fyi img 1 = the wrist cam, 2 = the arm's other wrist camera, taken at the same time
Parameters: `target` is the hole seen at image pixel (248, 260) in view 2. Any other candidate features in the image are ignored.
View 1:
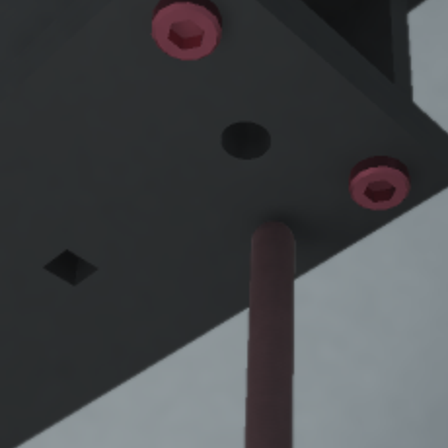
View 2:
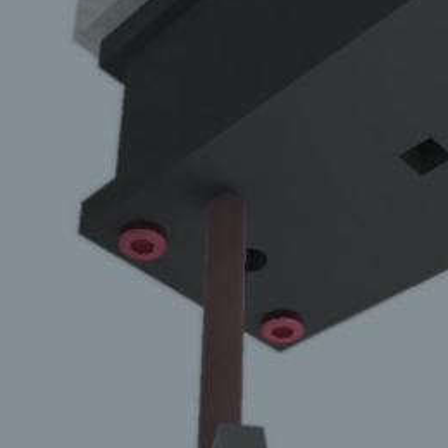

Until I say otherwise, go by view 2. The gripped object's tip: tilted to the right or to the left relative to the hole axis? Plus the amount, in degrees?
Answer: 0 deg
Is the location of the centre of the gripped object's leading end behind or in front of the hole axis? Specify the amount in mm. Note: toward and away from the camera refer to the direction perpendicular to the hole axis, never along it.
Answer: In front, 11.3 mm
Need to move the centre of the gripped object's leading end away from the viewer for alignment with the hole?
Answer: Yes
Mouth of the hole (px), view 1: (245, 140)
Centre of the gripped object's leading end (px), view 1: (273, 226)
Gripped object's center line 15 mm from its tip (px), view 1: (270, 349)
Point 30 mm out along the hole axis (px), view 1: (235, 416)
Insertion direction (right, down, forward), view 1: [0.02, -0.86, 0.51]
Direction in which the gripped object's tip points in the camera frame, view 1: [0.02, -0.87, 0.50]
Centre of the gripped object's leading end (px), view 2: (227, 198)
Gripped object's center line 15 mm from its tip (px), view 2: (223, 307)
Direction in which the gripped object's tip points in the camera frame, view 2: [0.02, -0.87, 0.50]
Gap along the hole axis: 0.2 mm
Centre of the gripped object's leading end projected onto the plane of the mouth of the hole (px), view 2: (227, 197)
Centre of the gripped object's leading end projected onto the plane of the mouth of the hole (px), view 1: (273, 225)
